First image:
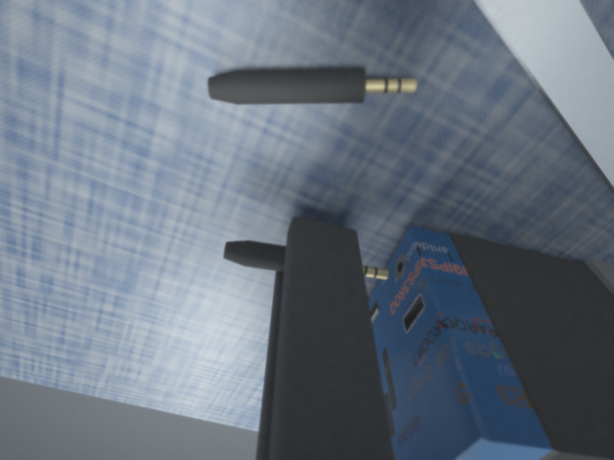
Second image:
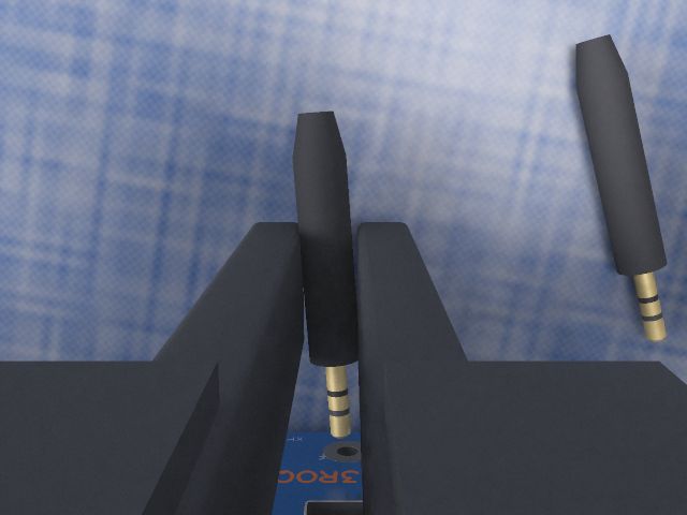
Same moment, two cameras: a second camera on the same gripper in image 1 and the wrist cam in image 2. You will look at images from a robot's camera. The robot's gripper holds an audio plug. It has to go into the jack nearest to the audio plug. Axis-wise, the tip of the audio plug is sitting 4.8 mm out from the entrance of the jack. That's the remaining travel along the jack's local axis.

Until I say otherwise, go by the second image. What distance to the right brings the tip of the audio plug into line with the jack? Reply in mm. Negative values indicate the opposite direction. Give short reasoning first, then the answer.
Leading end at (341, 435), jack at (347, 451)
Gap along the axis ≈ 4.8 mm
Pushed straight in, it lands at (341, 461)
Its miss has a component of 6.5 px to the left
Scale that way ≈ 5.66 px/mm
Offset = 6.5 / 5.66 = 1.1 mm
So: +1.1
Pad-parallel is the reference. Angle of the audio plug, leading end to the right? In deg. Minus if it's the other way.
+4
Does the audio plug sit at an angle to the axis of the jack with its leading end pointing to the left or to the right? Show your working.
Leading end at (341, 435)
50 mm back along its center line: (318, 144)
If it were straight, that would be at (340, 143)
The difference has a component of 22.3 px to the left
At about 6.26 px/mm, that's 22.3 / 6.26 = 3.6 mm
Its rear end leans asin(3.6 / 50) = 4° that way, so its leading end points to the right
So: Right
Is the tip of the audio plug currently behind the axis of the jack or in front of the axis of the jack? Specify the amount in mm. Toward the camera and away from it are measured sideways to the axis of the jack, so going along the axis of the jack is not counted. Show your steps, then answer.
The second image: leading end at (341, 435), jack at (347, 451)
The first image: leading end at (387, 274), jack at (400, 266)
Let g be the gap along the axis, d the offset away from the second image's camera, and s the offset to the right in the second image
s ≈ -1.1 mm
In the second image it looks 2.7 mm out along the axis: 0.9 g + 0.43 d = 2.7
In the first image it looks 3.3 mm across the axis (down is positive): -0.63 d - 0.78 s = 3.3
Solving: g = 4.9 mm, d = -3.9 mm
So: 3.9 mm in front
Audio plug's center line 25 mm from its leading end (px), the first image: (315, 263)
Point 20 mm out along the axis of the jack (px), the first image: (345, 255)
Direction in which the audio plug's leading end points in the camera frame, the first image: [0.98, 0.16, 0.11]
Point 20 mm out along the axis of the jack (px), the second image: (347, 344)
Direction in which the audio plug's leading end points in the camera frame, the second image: [0.07, 0.98, 0.21]
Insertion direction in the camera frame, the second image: [0.00, 0.98, 0.21]
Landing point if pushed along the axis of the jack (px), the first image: (401, 277)
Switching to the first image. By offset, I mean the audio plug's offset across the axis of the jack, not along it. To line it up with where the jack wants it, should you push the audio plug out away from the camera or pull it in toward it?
Push out
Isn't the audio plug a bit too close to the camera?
Yes
